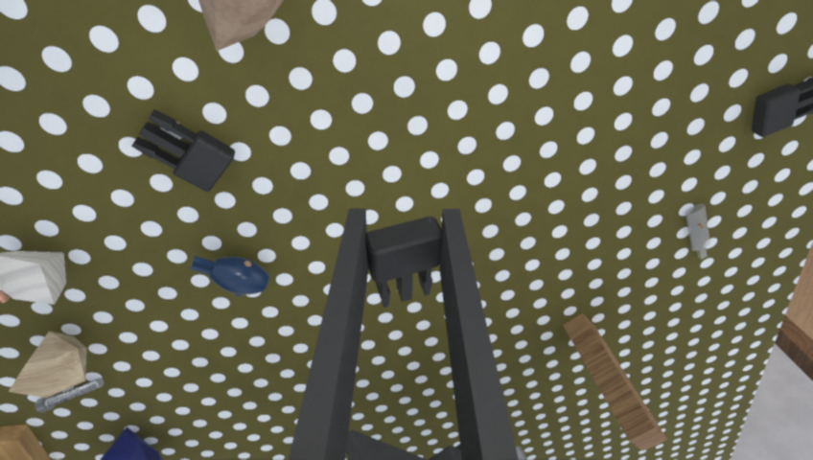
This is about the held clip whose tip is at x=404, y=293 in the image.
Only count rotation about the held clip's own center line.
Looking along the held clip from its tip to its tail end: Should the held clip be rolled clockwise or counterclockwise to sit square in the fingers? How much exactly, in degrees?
19° counterclockwise

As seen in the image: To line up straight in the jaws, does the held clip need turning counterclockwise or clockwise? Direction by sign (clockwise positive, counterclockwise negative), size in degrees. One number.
19

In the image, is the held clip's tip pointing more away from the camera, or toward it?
Away

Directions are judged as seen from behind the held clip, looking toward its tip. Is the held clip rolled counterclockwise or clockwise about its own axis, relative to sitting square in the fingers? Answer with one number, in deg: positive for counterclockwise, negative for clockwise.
19
